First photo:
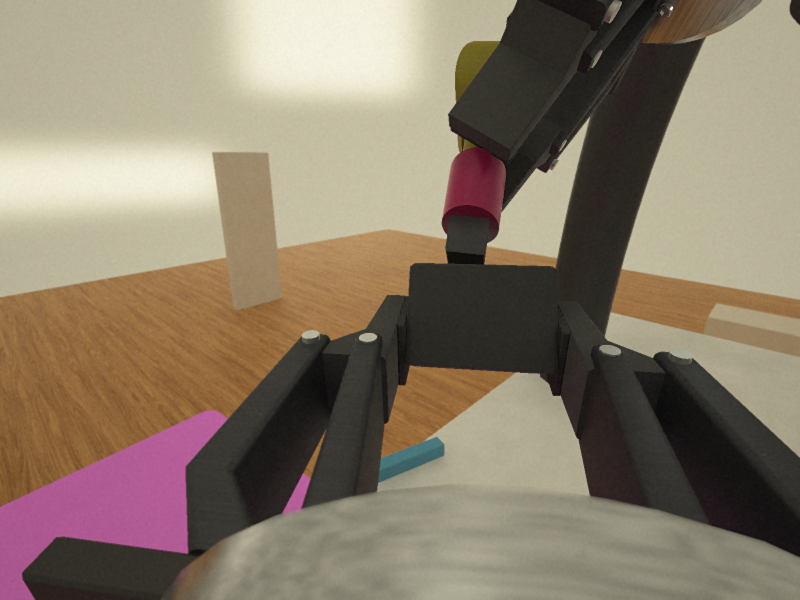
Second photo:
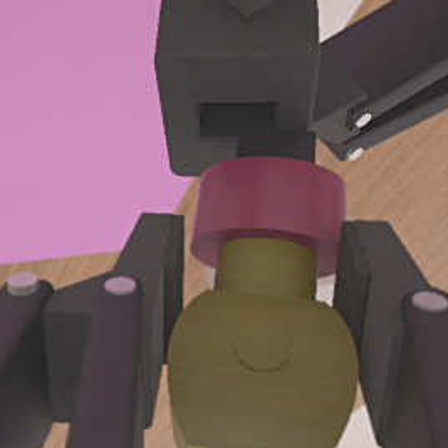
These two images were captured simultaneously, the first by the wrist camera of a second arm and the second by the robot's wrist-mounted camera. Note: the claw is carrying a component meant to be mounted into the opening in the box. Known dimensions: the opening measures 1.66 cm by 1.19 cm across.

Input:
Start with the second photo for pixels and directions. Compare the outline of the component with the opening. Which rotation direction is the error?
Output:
Clockwise

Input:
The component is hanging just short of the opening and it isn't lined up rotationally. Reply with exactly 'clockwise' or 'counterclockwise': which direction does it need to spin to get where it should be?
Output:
counterclockwise

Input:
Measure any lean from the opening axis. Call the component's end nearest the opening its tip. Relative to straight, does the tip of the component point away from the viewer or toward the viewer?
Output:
away

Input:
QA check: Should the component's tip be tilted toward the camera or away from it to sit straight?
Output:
The tip should be tilted 6.0° toward the camera.

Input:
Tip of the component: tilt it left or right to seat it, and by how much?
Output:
Left by 3.3°

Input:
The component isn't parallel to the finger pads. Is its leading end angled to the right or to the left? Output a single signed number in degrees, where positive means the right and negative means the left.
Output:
3.6

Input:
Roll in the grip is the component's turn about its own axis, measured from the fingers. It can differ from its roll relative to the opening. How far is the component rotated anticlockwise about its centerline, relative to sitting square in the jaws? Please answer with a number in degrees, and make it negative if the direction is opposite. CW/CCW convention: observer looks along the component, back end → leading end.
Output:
-0.2

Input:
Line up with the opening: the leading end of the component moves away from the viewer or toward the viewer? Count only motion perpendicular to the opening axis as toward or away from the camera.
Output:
toward

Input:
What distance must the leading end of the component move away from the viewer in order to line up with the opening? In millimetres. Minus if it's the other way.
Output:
-5
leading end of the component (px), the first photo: (465, 261)
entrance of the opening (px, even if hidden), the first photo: (480, 276)
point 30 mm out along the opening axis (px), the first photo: (482, 190)
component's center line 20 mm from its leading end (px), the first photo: (473, 203)
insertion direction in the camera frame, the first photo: [-0.06, 0.98, -0.17]
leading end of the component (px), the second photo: (275, 146)
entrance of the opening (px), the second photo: (237, 122)
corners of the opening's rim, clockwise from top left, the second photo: (197, 105), (276, 104), (274, 139), (200, 139)
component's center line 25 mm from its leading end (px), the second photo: (268, 236)
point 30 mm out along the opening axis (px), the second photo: (233, 240)
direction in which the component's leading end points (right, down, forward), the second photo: [0.18, -0.80, 0.57]
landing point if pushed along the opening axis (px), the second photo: (275, 137)
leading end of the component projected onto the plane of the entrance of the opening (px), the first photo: (464, 269)

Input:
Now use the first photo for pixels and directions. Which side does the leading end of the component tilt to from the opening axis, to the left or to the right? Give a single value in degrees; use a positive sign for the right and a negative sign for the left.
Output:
-5.8

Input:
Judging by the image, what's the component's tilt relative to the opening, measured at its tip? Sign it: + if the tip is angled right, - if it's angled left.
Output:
-5.8°

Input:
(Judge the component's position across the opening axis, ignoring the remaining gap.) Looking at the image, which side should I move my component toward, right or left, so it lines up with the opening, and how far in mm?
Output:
Right, 5 mm

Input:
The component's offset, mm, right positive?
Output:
-5 mm
